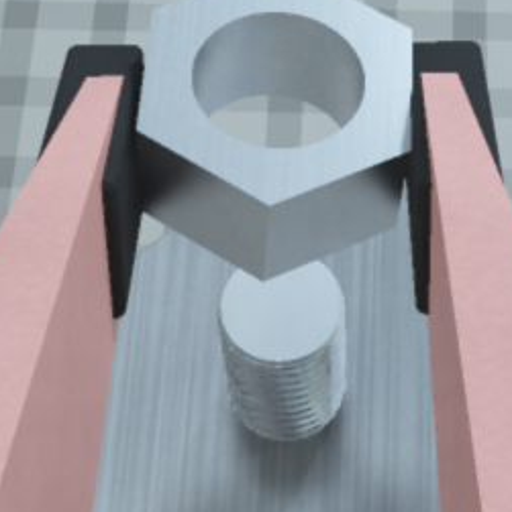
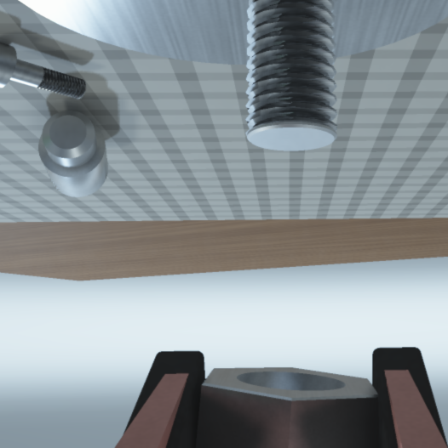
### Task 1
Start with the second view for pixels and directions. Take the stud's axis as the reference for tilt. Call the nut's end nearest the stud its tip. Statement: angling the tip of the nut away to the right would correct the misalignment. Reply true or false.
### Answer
false
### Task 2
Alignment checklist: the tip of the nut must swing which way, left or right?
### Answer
left
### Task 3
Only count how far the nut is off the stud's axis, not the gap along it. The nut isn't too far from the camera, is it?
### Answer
No, it isn't.
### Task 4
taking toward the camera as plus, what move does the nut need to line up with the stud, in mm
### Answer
-1.2 mm
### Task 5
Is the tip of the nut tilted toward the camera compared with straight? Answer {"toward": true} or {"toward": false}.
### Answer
{"toward": true}
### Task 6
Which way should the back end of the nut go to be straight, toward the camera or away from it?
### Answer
Toward the camera, by 6°.
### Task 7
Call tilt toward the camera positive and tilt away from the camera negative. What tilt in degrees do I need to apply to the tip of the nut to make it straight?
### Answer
-6°
